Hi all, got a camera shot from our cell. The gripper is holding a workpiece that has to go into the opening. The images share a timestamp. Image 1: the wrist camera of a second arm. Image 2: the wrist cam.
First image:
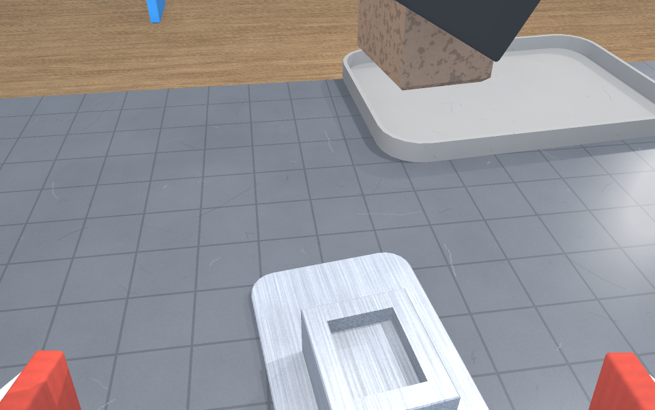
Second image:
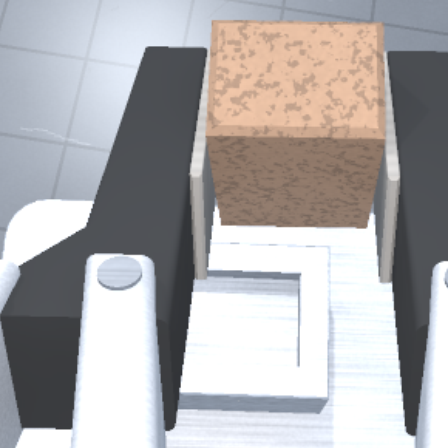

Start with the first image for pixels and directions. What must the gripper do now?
Swing the workpiece's upper end 4° towards the camera, pivoting on its leading end. Move the workpiece 2.5 mm left and 4.8 mm away from the camera. Then push it straight in.
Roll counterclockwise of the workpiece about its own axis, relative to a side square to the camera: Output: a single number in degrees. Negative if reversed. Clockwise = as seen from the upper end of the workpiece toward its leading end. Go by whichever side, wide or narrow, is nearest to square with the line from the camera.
+25
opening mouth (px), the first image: (374, 349)
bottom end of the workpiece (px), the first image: (418, 65)
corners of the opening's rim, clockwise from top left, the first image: (326, 321), (392, 307), (427, 381), (353, 399)
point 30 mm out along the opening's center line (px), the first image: (382, 278)
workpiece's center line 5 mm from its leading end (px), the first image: (421, 37)
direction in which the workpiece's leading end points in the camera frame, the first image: [0.00, 0.82, 0.57]
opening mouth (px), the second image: (240, 316)
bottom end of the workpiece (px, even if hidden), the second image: (294, 179)
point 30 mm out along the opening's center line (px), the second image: (245, 282)
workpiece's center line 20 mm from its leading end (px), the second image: (295, 126)
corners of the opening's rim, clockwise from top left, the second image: (182, 268), (300, 273), (299, 367), (177, 362)
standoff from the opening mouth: 90.2 mm
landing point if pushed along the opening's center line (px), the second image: (264, 316)
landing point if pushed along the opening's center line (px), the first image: (381, 364)
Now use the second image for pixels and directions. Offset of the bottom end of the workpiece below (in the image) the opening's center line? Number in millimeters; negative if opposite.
-0.2
